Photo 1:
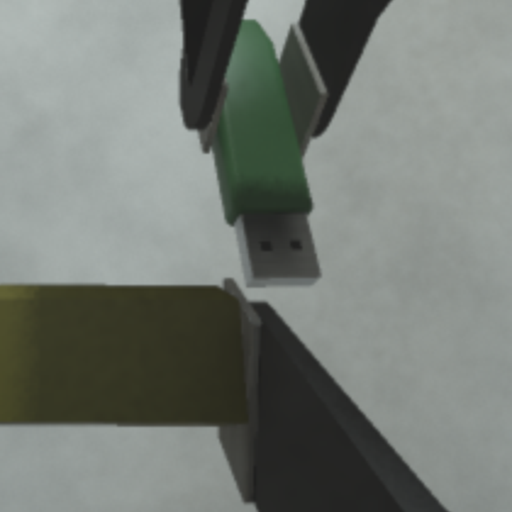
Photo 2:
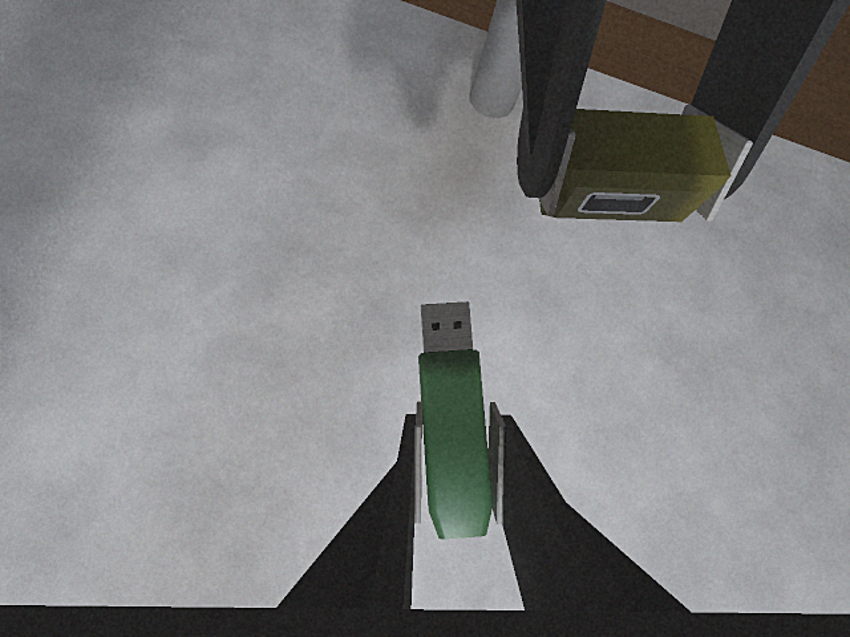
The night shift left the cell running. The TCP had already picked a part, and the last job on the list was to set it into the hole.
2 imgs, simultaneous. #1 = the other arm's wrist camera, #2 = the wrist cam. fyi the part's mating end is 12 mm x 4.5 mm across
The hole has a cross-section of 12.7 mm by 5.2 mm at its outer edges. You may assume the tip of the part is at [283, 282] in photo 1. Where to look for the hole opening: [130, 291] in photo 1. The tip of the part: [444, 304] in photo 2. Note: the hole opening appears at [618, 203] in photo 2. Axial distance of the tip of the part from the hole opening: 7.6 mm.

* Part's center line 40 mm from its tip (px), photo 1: [241, 85]
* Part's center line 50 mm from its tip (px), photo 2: [460, 516]
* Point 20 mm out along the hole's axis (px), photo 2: [636, 300]
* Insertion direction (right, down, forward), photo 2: [-0.02, -0.94, 0.34]
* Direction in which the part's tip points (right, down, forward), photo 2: [-0.07, -0.98, 0.16]
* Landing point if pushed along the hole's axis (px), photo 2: [443, 276]
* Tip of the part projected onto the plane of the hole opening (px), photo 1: [288, 328]

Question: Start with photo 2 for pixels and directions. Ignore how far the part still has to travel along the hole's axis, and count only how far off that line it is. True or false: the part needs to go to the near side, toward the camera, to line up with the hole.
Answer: True

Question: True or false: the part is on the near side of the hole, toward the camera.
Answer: False

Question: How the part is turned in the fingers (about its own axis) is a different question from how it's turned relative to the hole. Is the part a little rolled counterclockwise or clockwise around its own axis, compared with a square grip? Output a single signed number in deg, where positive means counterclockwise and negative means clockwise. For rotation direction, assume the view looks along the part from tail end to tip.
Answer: -0.6

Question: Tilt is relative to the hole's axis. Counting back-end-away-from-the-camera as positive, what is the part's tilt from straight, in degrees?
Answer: 10.8 degrees

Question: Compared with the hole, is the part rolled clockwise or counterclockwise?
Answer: Counterclockwise

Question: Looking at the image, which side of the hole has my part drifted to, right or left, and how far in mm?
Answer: Left, 39 mm

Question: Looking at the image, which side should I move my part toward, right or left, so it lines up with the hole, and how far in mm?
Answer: Right, 39 mm

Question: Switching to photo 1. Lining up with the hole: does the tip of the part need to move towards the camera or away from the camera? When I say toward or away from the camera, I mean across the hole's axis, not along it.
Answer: Towards
